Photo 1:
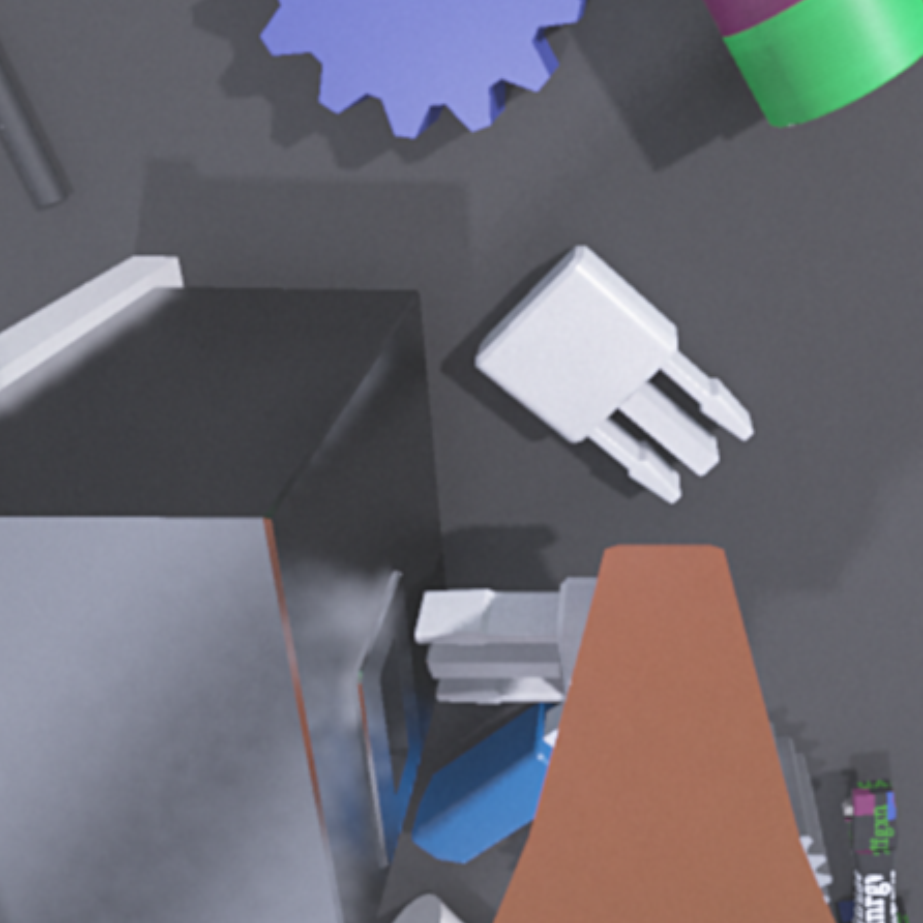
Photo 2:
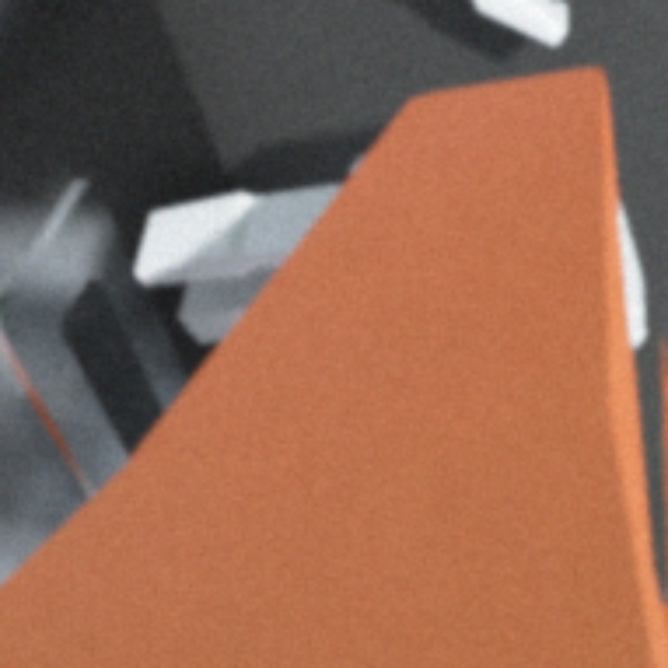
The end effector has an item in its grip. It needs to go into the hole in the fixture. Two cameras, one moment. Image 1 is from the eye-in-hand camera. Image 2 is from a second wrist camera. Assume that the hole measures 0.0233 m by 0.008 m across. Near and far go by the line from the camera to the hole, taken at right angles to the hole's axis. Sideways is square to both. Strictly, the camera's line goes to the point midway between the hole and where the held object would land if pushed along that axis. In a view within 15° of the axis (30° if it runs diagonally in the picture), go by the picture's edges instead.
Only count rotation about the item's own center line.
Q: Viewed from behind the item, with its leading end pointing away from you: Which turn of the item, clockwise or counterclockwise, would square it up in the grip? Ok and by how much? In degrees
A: Clockwise, 15.6°
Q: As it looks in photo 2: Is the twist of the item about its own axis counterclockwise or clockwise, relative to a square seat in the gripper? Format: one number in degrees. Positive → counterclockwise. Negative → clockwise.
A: 15.6
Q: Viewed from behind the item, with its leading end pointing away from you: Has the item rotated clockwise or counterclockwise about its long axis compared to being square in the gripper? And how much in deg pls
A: Counterclockwise, 15.6°
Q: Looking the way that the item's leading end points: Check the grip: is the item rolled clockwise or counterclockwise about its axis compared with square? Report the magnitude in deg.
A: Counterclockwise, 15.6°
